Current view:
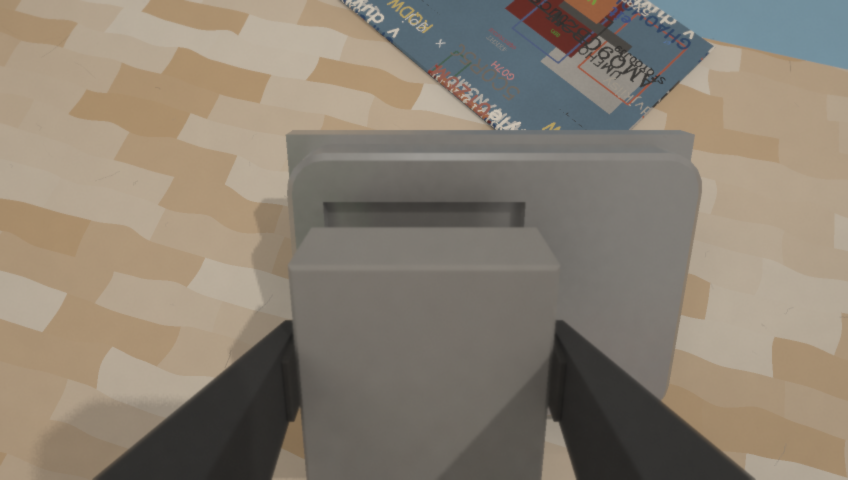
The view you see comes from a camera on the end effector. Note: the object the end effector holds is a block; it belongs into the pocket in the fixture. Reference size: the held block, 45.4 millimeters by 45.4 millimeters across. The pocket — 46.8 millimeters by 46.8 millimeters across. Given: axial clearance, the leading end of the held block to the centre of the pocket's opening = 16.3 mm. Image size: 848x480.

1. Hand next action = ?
It's lined up and straight, so slide it straight in.
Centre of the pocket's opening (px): [424, 294]
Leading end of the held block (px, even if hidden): [424, 326]
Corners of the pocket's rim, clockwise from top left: [323, 201], [525, 201], [514, 376], [333, 376]
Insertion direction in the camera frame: [0.00, -0.33, 0.94]
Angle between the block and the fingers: 0°
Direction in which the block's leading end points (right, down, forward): [0.00, -0.33, 0.94]
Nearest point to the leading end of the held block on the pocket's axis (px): [424, 326]
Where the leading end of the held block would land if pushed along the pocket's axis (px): [424, 294]
